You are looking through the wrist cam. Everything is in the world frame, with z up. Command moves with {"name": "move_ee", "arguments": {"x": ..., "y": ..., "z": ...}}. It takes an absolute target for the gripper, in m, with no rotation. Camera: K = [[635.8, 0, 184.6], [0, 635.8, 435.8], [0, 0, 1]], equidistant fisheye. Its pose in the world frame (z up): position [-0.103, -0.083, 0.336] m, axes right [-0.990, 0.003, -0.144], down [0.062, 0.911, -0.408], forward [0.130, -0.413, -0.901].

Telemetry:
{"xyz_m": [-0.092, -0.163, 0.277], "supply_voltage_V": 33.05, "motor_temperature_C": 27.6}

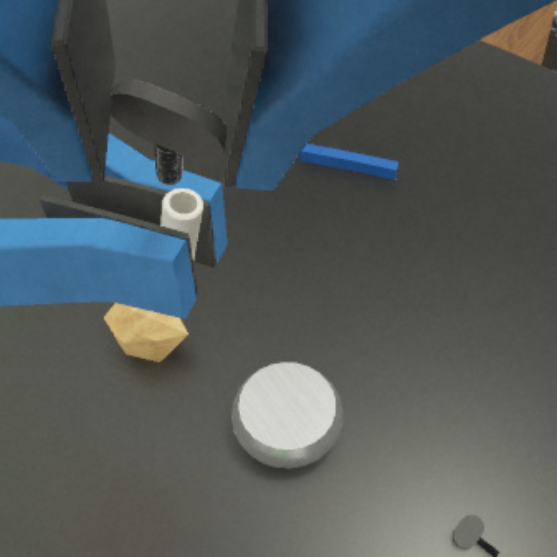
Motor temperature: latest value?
27.6 C
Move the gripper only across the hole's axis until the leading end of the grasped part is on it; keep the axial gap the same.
{"name": "move_ee", "arguments": {"x": -0.095, "y": -0.164, "z": 0.276}}
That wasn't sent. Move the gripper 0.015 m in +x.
{"name": "move_ee", "arguments": {"x": -0.077, "y": -0.163, "z": 0.277}}
